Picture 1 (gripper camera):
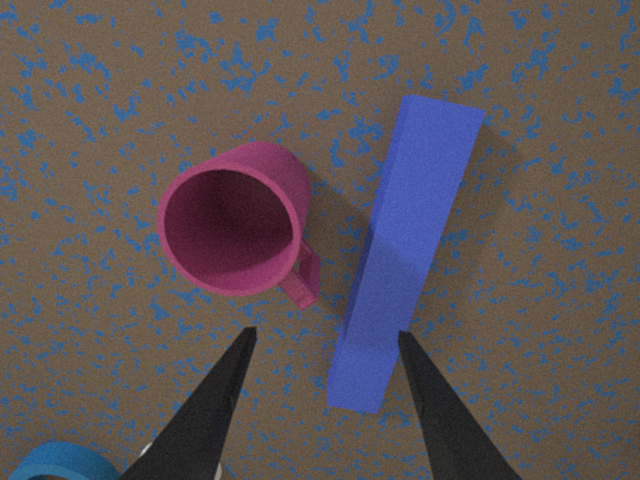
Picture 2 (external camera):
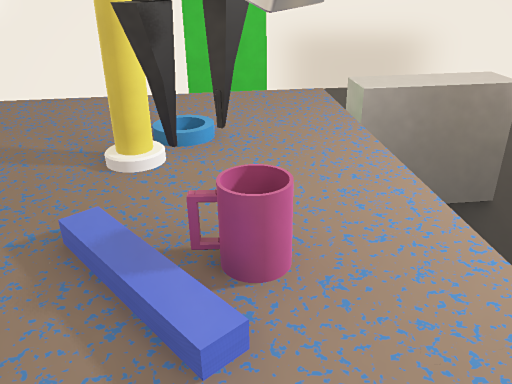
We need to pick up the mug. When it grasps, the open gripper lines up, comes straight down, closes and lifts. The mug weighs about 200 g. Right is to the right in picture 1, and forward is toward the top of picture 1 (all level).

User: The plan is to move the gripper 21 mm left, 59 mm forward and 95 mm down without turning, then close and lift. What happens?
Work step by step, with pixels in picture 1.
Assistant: Open fingertips: (247, 141) and (338, 143)
Their height above the table: 47 mm
Way in: a finger hits the mug at (223, 161).
Answer: A finger hits the mug on the way in.
